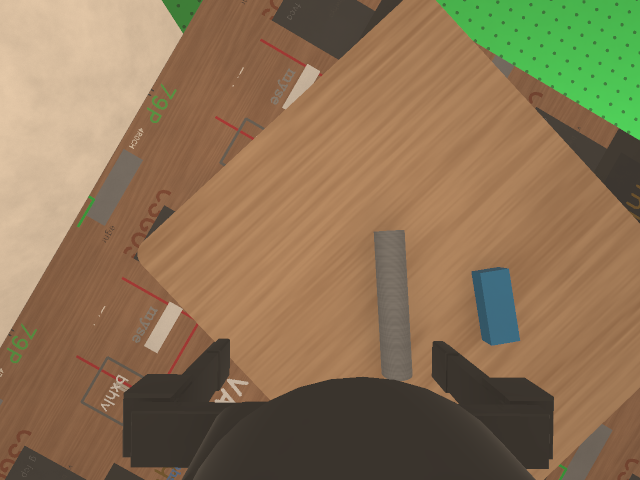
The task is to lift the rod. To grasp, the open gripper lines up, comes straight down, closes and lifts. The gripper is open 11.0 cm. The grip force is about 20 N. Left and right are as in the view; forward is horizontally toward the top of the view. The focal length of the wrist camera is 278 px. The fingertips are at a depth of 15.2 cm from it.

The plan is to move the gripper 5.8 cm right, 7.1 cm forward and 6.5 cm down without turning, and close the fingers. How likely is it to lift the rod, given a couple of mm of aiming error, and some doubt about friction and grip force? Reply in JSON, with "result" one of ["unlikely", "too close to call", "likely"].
{"result": "too close to call"}

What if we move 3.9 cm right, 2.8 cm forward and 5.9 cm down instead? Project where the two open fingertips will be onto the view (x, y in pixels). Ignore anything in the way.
(305, 286) and (450, 288)

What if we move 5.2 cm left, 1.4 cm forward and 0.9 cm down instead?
(143, 325) and (334, 327)
